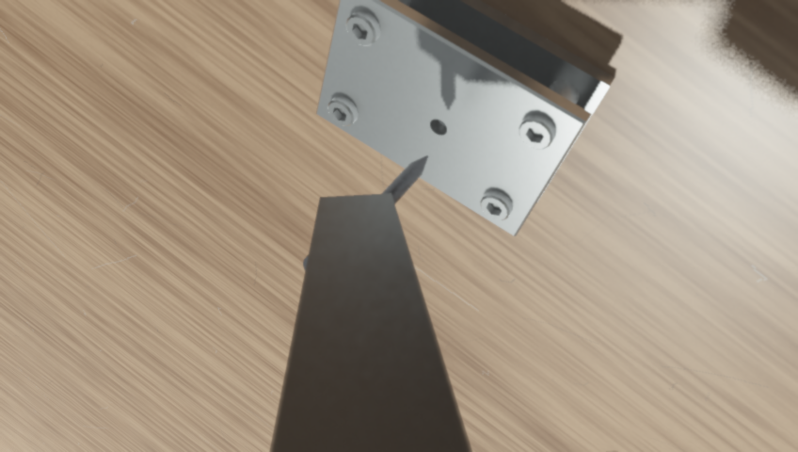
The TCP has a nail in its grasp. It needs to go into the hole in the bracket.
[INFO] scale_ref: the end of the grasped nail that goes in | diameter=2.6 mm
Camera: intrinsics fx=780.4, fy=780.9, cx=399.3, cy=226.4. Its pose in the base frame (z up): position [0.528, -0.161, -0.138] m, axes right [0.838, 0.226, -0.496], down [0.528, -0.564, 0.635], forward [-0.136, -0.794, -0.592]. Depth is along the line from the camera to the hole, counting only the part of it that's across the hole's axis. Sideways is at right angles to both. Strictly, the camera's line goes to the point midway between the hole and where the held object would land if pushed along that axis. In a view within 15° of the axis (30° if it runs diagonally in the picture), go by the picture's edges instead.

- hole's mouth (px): (438, 127)
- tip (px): (427, 156)
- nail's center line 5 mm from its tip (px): (411, 173)
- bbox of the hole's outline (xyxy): [429, 118, 447, 135]
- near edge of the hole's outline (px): (442, 121)
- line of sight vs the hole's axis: 46°
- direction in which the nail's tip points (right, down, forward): [0.50, -0.58, 0.65]
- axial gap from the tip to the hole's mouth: 7.2 mm
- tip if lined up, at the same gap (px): (417, 152)
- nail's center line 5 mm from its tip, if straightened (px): (411, 175)
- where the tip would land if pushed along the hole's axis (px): (448, 130)
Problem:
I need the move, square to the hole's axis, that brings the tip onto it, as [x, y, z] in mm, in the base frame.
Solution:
[-1.8, -0.5, 0.0]
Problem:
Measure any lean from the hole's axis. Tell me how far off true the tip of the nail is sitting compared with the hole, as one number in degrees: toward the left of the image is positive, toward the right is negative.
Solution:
-2°
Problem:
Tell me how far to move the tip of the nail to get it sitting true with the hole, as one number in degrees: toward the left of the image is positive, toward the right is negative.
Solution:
2°
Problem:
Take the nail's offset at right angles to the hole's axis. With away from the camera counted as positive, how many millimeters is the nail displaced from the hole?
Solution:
-0.9 mm
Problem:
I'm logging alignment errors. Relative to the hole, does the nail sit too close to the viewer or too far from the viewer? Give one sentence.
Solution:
It sits too close to the viewer.
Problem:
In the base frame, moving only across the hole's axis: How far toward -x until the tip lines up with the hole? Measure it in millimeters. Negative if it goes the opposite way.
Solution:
1.8
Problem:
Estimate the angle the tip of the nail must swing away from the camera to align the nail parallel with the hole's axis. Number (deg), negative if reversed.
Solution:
-4
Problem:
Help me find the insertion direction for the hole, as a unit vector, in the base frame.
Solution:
[0.00, 0.00, -1.00]
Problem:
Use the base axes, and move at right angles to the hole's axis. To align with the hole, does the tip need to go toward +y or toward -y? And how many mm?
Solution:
-y, 0.5 mm
